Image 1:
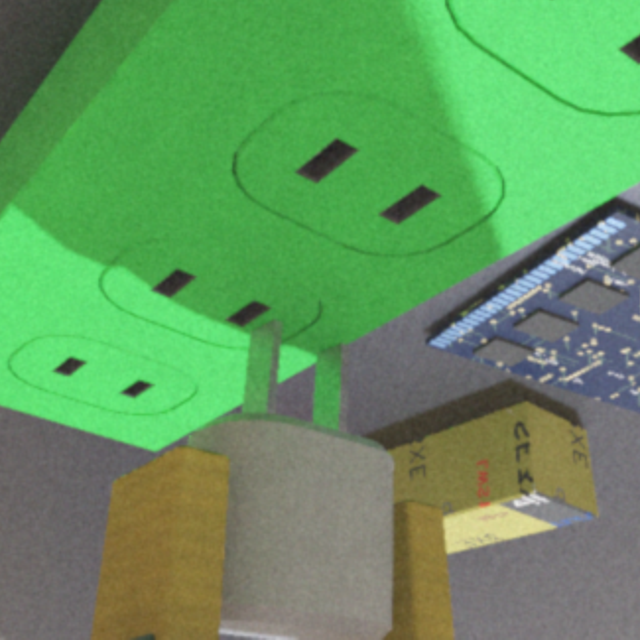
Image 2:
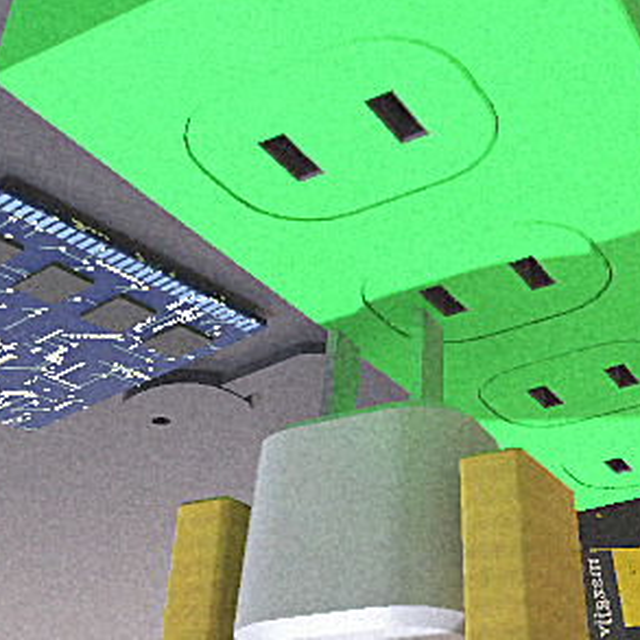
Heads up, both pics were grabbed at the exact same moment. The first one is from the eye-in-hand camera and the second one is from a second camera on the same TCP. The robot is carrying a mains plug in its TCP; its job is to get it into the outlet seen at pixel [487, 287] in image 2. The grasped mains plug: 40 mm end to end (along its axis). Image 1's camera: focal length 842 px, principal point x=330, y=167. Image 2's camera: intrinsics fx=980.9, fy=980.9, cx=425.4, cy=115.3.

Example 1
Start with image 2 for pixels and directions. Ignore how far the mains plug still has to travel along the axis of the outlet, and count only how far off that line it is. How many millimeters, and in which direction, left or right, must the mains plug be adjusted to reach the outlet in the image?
14 mm, right
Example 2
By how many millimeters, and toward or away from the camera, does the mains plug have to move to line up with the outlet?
7 mm toward the camera.
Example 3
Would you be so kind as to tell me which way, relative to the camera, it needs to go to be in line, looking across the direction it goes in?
Toward the camera
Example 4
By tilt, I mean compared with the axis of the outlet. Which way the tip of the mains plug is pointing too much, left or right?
It points too much to the right.
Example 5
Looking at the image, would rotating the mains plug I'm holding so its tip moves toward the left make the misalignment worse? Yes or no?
No
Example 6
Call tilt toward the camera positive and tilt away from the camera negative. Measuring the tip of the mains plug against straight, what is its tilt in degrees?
-2.4°
